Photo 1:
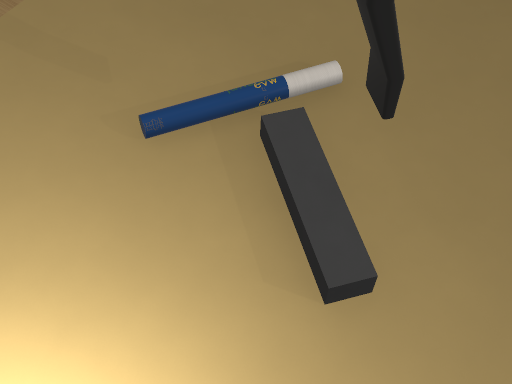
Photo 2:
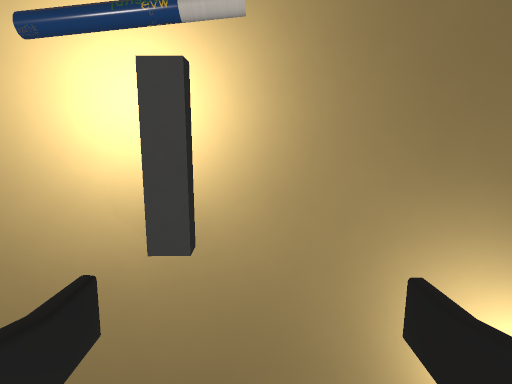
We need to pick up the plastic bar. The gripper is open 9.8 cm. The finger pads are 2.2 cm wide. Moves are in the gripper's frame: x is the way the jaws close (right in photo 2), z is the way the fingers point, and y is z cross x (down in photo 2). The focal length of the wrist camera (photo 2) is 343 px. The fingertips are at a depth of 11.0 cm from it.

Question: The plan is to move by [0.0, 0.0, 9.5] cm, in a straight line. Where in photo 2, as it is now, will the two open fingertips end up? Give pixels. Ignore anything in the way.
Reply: [170, 226] and [335, 227]

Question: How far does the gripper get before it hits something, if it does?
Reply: All the way

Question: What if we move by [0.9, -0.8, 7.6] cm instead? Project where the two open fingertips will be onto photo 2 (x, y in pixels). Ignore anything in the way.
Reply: [178, 220] and [361, 222]

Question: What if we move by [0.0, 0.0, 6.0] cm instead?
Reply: [152, 245] and [352, 247]

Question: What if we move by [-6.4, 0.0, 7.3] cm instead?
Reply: [38, 236] and [224, 237]
